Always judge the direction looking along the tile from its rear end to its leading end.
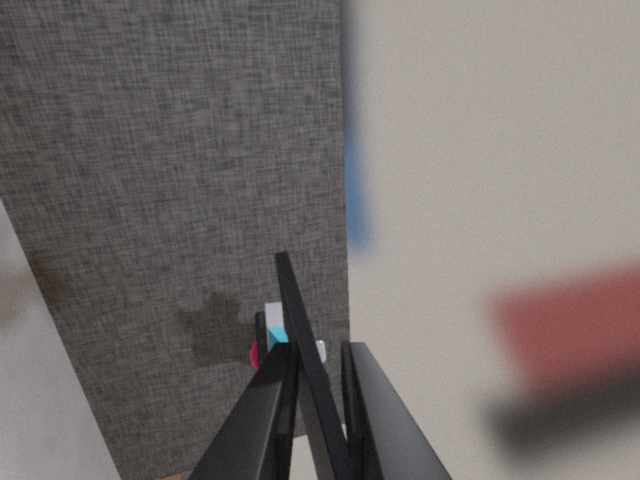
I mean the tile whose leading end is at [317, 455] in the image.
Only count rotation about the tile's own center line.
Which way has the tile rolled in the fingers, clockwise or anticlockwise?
anticlockwise

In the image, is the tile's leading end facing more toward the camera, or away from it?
away

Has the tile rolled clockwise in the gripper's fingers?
no
